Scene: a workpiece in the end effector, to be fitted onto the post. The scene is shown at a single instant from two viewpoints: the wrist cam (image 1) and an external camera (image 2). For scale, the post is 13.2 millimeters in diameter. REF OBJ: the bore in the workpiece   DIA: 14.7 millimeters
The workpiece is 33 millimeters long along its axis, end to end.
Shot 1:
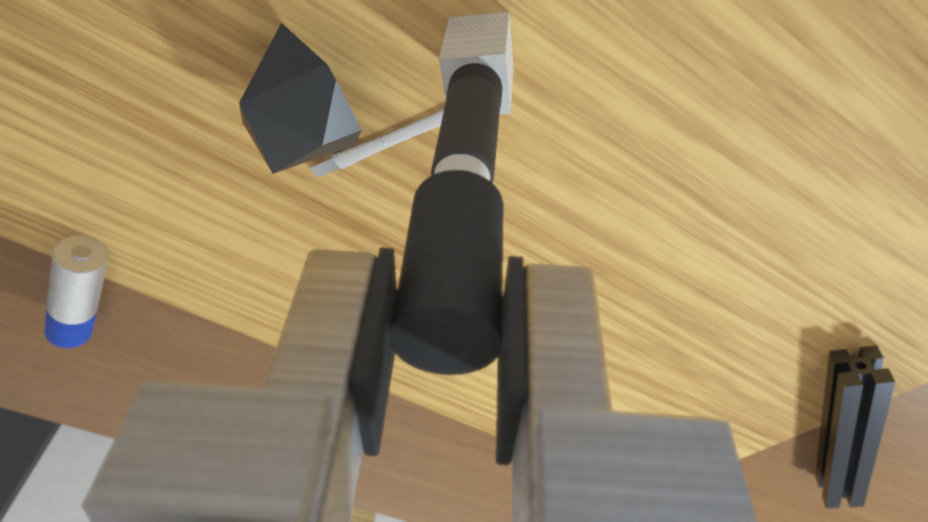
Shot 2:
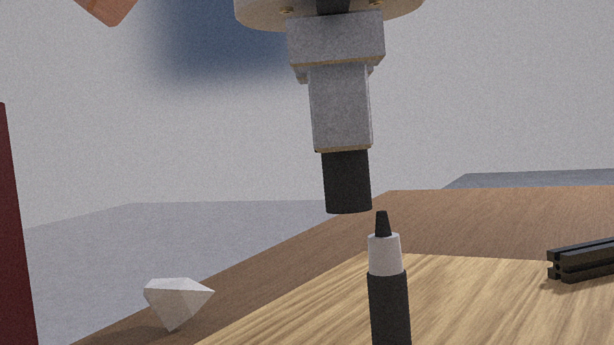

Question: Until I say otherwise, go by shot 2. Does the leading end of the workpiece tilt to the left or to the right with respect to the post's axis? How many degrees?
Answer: 0°

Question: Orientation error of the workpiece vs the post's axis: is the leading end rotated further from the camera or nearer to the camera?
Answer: Nearer

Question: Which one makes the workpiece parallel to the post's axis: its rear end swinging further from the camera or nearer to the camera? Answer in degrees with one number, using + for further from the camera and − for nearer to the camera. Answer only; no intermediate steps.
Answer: -2

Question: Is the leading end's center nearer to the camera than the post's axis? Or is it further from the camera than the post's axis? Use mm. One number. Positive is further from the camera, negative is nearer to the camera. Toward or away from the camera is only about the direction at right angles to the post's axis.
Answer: 0.4
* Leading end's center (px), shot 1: [458, 205]
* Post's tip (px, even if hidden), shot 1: [451, 244]
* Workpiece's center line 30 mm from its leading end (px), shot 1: [446, 328]
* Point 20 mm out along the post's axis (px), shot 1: [440, 319]
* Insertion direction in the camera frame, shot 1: [0.09, -0.71, 0.69]
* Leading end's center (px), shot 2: [349, 210]
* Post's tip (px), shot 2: [381, 211]
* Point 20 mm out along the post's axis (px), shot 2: [377, 158]
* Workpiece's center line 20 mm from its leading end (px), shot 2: [344, 157]
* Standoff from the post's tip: 1.1 mm
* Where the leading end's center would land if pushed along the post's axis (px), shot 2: [349, 213]
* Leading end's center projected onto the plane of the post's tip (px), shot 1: [459, 201]
